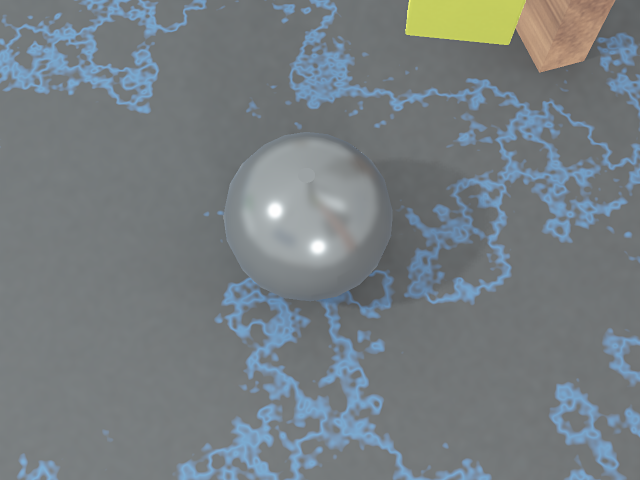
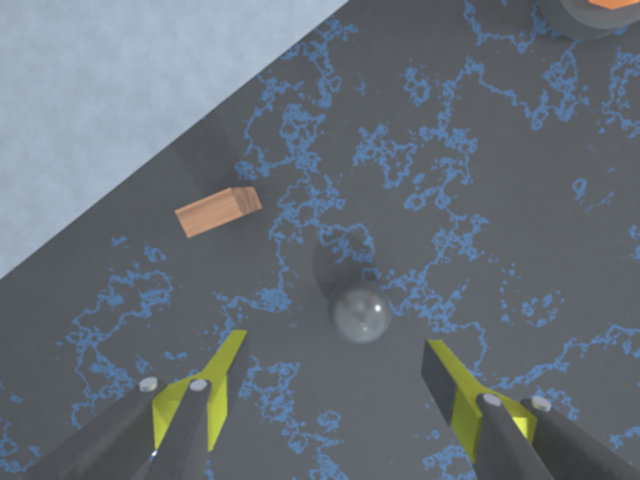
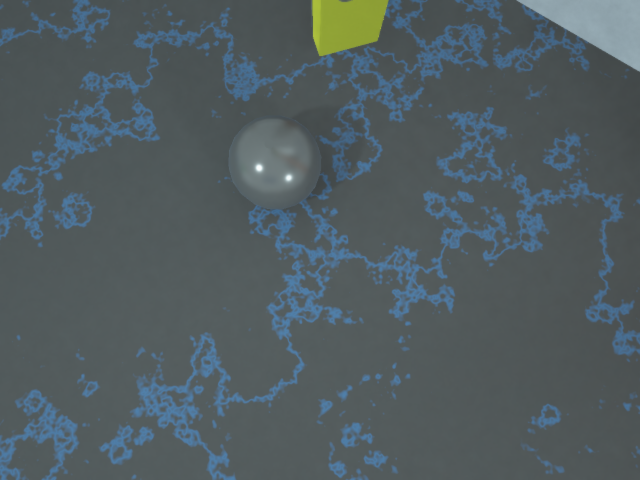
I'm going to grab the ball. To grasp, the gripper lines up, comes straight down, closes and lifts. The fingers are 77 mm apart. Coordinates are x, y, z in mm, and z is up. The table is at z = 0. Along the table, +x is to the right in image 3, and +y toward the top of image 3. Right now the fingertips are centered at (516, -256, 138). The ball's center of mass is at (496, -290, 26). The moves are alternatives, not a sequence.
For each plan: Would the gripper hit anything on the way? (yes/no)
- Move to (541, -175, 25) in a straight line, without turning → yes
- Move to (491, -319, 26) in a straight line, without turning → yes
